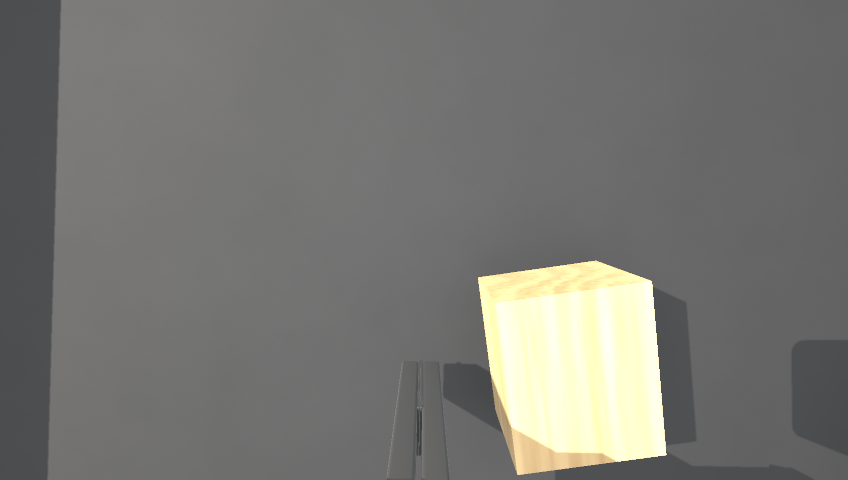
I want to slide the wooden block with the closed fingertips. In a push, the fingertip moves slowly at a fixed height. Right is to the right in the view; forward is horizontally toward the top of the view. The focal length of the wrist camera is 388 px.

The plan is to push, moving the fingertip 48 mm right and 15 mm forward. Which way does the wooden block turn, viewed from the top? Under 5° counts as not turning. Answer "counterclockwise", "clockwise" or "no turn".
clockwise

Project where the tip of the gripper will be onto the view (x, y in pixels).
(531, 345)

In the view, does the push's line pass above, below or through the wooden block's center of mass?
Above it

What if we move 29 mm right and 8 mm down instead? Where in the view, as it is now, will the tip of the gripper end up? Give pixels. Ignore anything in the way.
(483, 370)
